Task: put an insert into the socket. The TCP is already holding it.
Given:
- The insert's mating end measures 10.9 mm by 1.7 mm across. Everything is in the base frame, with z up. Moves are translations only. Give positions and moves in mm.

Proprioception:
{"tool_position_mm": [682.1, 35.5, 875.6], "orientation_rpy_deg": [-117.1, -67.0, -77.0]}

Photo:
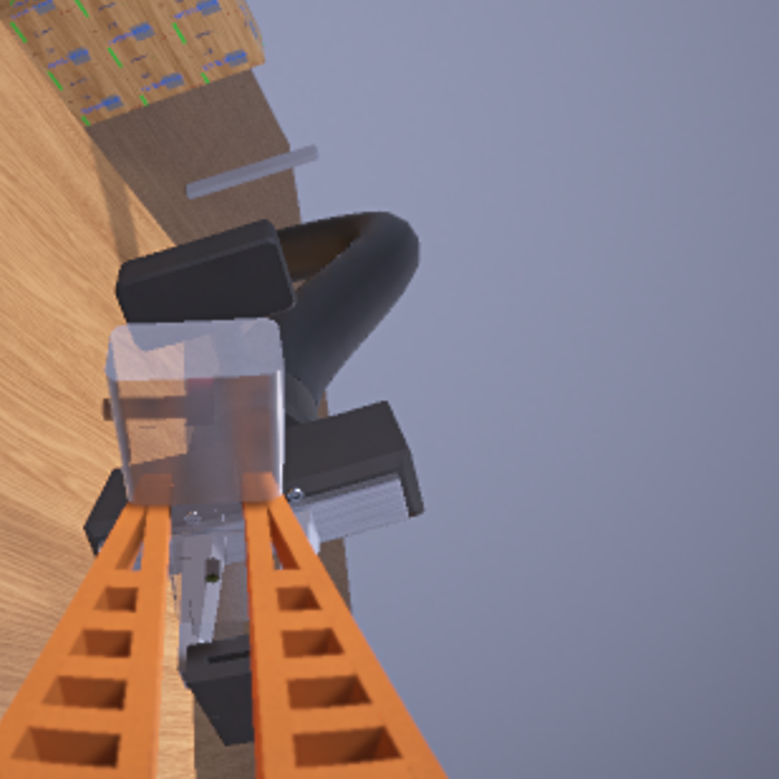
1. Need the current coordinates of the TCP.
[682.1, 35.5, 875.6]
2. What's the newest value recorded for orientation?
[-117.1, -67.0, -77.0]
